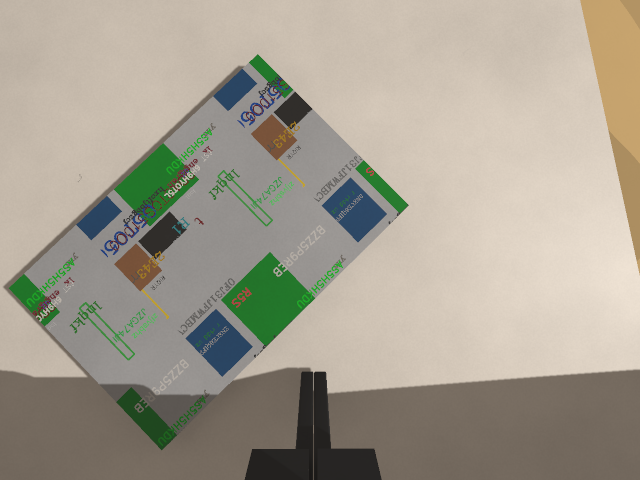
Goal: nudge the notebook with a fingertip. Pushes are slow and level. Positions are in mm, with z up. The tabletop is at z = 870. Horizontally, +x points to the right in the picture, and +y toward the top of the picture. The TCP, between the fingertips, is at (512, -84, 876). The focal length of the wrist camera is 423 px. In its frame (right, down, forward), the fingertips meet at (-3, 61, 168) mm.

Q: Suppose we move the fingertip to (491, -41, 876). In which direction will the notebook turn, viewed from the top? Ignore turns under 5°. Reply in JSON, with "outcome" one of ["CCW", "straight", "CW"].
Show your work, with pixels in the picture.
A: The push goes from (313, 392) to (262, 282).
In the picture, it goes mostly up.
The center of mass is at (214, 246).
The push's line passes right of the center of mass.
Pushing up, right of the center of mass, turns it counterclockwise.
Answer: {"outcome": "CCW"}
